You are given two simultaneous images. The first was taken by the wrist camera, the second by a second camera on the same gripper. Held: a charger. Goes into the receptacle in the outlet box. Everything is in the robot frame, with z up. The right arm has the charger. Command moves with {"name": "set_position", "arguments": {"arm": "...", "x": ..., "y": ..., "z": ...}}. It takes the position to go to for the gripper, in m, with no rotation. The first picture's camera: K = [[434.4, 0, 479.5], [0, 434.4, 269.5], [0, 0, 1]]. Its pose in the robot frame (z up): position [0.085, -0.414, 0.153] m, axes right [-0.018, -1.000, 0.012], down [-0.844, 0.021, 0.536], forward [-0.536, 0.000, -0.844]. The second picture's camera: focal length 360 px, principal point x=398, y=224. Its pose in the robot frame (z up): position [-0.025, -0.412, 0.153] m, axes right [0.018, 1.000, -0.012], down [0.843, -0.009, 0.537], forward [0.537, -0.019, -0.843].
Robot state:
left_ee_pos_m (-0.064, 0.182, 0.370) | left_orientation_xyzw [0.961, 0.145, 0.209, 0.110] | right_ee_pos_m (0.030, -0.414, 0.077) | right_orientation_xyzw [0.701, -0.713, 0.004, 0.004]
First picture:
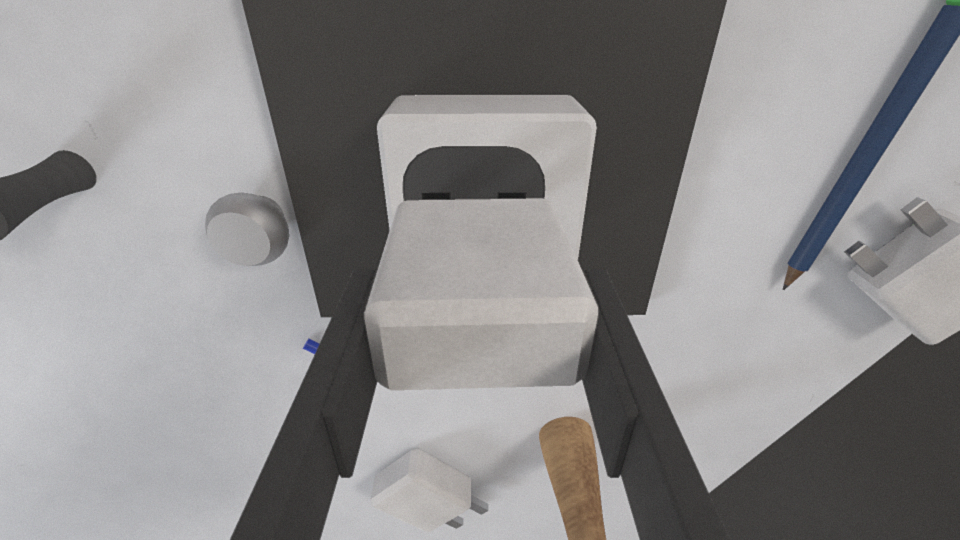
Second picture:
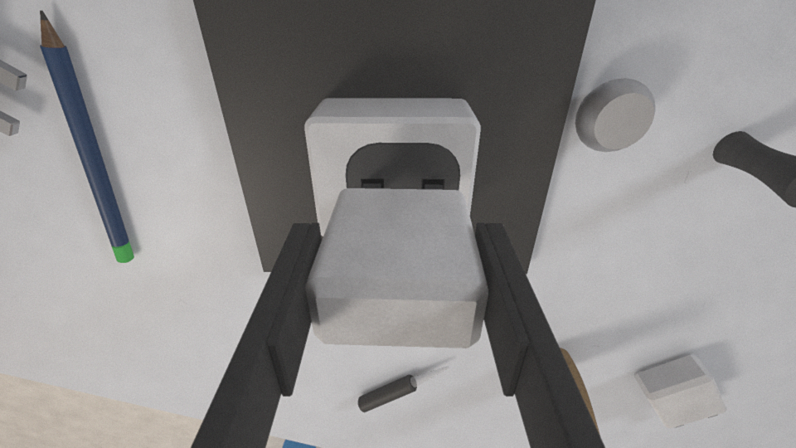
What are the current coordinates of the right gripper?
(0.030, -0.414, 0.077)
